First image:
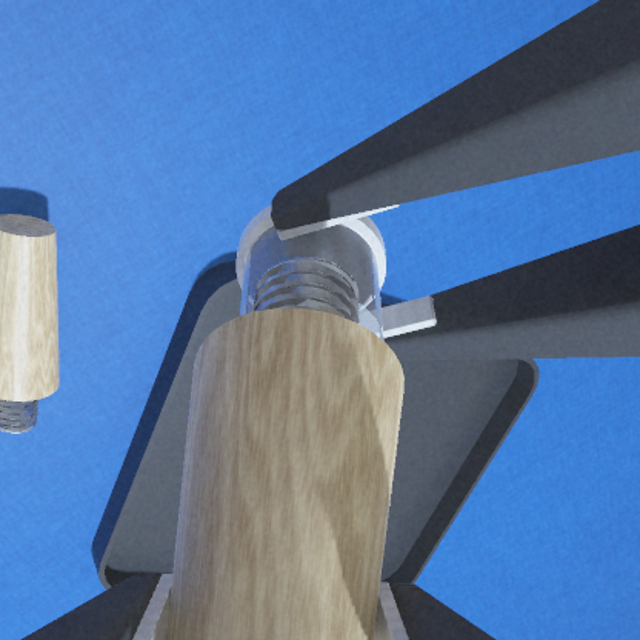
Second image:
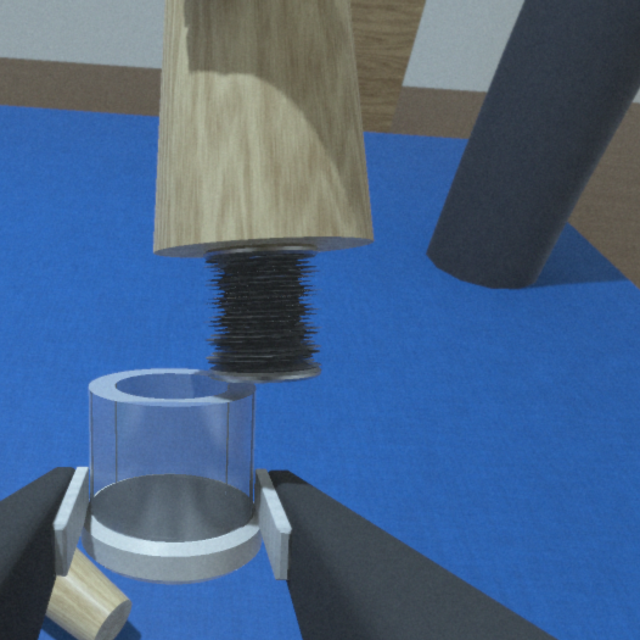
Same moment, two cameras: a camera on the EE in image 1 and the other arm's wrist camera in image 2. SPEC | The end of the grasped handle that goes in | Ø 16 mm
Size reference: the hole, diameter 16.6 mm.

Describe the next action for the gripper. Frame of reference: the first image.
Swing the grasped handle's back end 4 degrees to the right and 4 degrees nearer to the camera, pivoting on its tip. Move the grasped handle 13 mm further from the camera. Then slide it straight in.
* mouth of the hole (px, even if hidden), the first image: [310, 346]
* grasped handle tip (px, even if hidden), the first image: [308, 294]
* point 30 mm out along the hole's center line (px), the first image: [309, 495]
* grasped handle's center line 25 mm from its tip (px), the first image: [293, 428]
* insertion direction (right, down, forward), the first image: [0.03, -0.78, 0.63]
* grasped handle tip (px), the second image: [263, 376]
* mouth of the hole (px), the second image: [172, 385]
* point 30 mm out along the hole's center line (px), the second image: [173, 170]
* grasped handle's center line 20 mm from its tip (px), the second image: [259, 228]
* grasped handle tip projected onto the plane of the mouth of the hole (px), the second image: [262, 392]
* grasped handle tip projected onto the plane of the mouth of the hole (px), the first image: [308, 284]
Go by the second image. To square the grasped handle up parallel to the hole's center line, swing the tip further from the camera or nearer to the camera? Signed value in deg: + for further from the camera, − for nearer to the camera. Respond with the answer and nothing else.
5
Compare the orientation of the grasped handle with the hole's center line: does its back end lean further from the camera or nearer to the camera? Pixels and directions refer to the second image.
further
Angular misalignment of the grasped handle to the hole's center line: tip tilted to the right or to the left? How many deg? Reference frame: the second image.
3 degrees right
